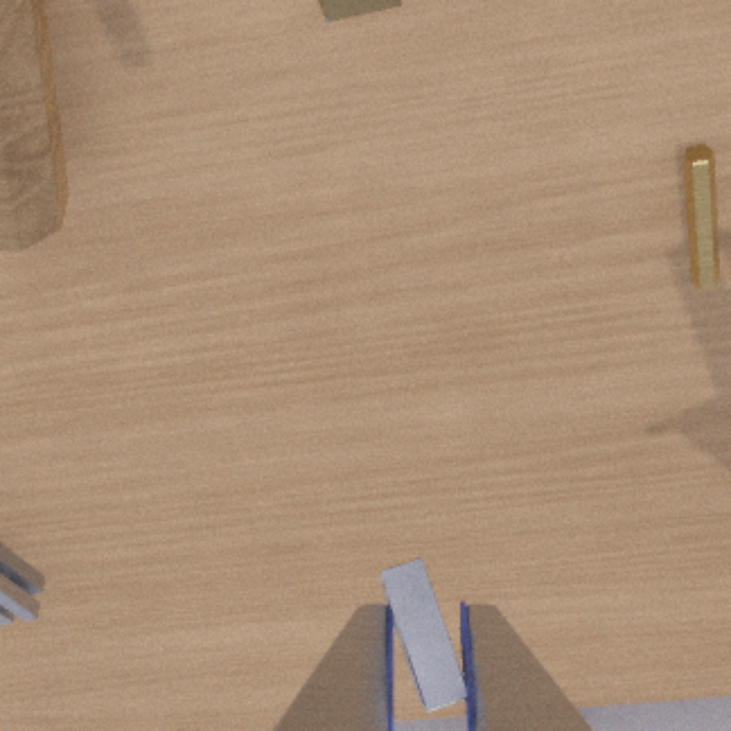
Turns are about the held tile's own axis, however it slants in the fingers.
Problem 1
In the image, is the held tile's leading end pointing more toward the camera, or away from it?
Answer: away
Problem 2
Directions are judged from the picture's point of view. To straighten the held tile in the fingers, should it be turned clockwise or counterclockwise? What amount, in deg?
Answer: clockwise, 19 degrees
